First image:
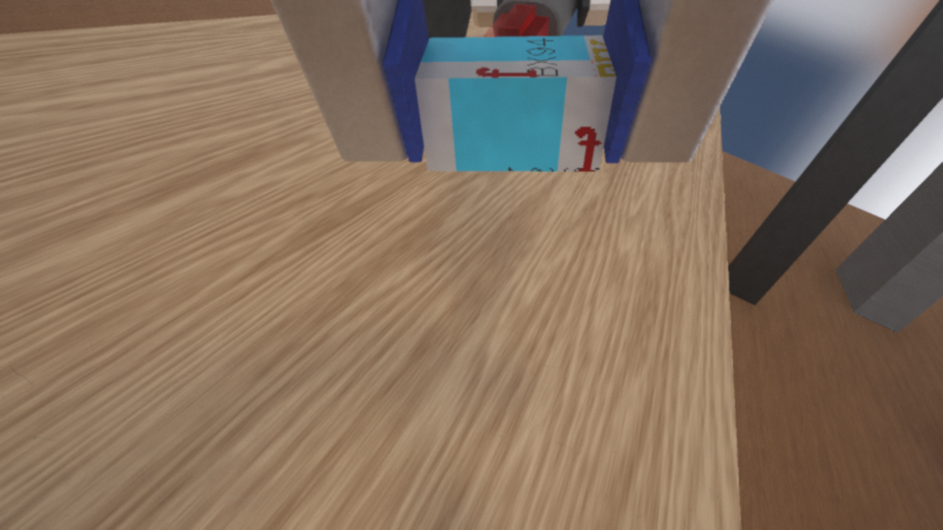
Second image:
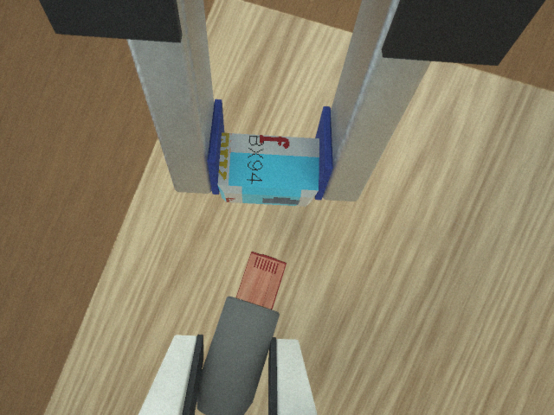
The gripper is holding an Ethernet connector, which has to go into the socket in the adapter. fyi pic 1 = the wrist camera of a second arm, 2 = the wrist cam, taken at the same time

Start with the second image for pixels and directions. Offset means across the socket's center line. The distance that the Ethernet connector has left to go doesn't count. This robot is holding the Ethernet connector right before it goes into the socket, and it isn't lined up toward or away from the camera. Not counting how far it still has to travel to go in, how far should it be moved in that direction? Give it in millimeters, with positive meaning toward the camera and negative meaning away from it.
+0.8 mm
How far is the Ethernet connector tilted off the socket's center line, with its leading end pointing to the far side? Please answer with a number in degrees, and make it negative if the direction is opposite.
1
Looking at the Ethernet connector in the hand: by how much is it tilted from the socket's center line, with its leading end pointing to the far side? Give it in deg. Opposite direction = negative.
1
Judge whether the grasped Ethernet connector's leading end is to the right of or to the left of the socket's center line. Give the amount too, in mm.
Left, 3.1 mm
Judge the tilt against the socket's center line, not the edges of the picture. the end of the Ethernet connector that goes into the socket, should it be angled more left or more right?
left
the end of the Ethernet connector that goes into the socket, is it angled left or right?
right
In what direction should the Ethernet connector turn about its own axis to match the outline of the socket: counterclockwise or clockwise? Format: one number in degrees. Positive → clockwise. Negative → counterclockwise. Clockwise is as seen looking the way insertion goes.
0
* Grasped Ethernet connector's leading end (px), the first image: (508, 53)
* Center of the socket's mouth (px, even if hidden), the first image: (490, 84)
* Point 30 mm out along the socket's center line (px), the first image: (496, 30)
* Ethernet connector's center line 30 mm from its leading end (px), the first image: (539, 8)
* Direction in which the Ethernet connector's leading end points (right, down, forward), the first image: [-0.32, 0.70, -0.64]
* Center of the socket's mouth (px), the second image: (280, 201)
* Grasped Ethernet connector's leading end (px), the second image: (268, 257)
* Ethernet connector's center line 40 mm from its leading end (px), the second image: (227, 386)
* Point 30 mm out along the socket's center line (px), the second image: (277, 295)
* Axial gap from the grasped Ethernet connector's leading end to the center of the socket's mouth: 18.4 mm
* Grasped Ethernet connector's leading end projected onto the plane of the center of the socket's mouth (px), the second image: (271, 201)
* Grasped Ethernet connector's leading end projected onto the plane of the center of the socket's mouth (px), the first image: (506, 89)
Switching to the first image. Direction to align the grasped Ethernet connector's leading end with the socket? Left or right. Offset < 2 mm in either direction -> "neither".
Left
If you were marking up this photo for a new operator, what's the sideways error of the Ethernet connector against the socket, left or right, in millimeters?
Right, 3.2 mm
